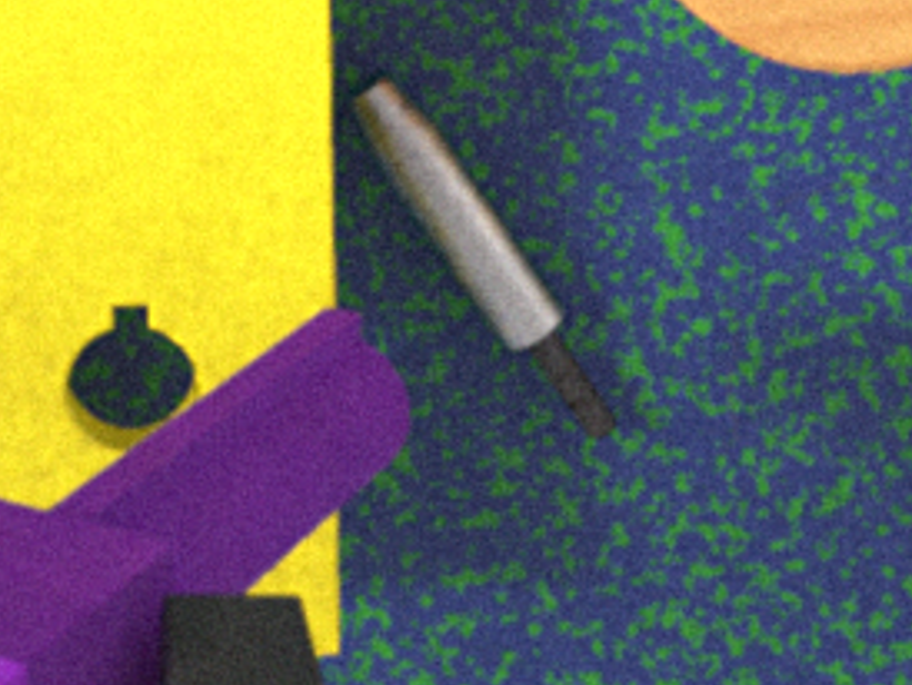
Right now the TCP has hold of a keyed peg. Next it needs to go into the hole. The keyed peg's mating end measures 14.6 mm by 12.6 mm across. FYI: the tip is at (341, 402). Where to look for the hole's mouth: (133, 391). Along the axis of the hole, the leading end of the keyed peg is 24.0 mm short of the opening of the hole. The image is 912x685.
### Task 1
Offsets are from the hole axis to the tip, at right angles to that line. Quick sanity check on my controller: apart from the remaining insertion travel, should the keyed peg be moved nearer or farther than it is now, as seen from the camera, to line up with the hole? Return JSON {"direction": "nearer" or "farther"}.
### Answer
{"direction": "farther"}

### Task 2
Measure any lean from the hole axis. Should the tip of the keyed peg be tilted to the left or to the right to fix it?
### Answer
The tip should be tilted to the left.

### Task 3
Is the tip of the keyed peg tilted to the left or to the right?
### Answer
The tip is tilted to the right.

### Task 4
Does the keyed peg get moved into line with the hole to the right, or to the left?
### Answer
left

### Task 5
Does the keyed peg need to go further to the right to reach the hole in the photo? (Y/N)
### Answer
N

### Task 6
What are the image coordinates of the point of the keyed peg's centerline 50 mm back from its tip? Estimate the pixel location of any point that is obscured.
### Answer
(45, 646)

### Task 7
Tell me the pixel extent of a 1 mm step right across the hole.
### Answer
10.4

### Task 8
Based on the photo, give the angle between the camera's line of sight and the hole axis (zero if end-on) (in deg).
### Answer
21.6°

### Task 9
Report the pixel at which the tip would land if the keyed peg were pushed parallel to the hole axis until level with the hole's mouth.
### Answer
(310, 307)

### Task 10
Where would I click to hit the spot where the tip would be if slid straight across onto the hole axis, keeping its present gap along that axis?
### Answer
(143, 495)
